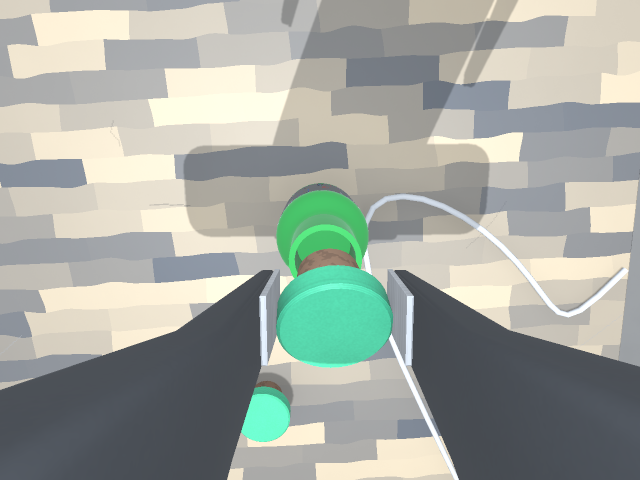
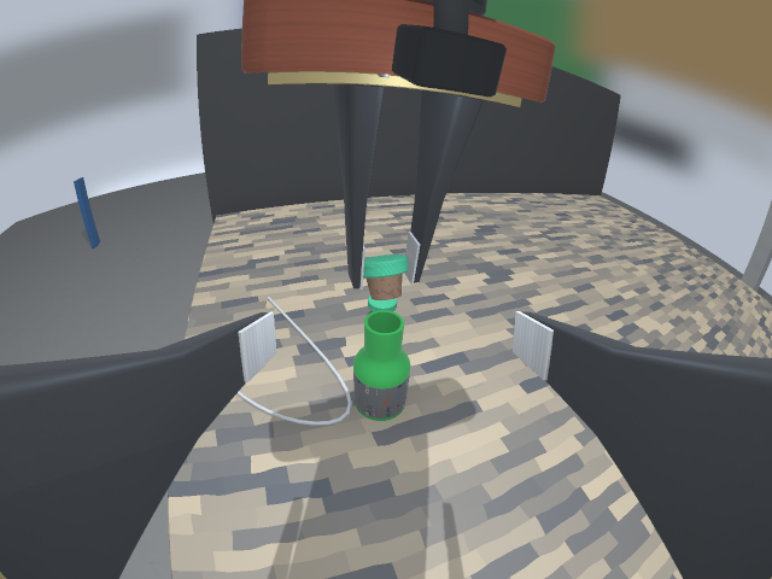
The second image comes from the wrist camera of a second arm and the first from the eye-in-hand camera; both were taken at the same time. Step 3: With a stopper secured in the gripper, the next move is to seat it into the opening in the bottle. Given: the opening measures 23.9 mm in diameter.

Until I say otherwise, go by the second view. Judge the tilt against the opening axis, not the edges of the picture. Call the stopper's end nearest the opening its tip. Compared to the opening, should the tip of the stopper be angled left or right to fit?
Left.

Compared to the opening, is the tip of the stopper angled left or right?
Right.

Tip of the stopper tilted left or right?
Right

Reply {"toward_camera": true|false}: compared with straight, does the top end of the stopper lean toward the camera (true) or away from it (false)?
{"toward_camera": false}

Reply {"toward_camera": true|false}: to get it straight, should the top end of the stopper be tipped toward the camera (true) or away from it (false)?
{"toward_camera": true}

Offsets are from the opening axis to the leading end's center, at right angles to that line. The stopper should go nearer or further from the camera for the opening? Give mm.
Further, 2 mm.

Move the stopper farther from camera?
Yes
